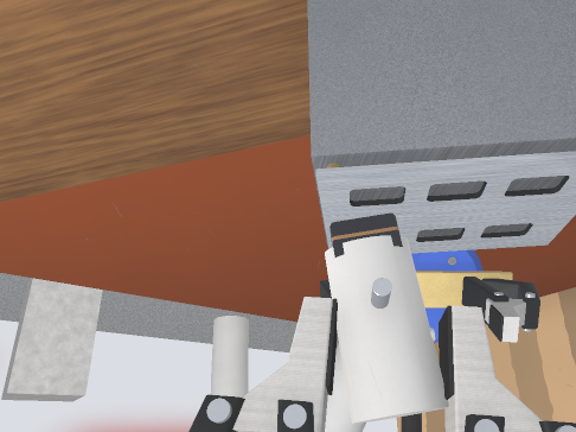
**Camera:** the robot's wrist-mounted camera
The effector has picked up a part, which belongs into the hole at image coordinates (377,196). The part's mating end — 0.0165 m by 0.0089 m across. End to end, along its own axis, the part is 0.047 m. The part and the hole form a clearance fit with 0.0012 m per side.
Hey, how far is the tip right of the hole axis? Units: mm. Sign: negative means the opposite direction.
-5.1
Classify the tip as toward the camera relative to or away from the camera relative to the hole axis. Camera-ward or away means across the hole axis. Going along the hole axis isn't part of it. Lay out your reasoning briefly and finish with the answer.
Tip at (361, 225), hole at (377, 196)
Gap along the axis ≈ 26.7 mm
Pushed straight in, it lands at (355, 139)
Its miss has a component of 58.2 px toward the camera
Scale that way ≈ 1.87 px/mm
Offset = 58.2 / 1.87 = 31.1 mm
Answer: toward
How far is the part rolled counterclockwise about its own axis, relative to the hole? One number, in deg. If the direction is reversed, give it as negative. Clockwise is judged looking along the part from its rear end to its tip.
-1
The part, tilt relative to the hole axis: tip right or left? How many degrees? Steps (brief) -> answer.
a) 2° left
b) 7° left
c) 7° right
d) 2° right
Tip at (361, 225)
30 mm back along its center line: (385, 339)
If it were straight, that would be at (370, 341)
The difference has a component of 15.4 px right
At about 4.36 px/mm, that's 15.4 / 4.36 = 3.5 mm
Its rear end leans asin(3.5 / 30) = 7° that way, so its tip points left
Answer: b
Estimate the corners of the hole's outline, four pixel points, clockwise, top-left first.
(349, 189), (406, 186), (403, 203), (350, 206)
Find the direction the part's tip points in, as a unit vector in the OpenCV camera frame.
[-0.16, -0.92, 0.37]
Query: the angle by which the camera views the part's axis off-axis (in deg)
63°
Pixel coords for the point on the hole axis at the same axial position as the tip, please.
(383, 269)
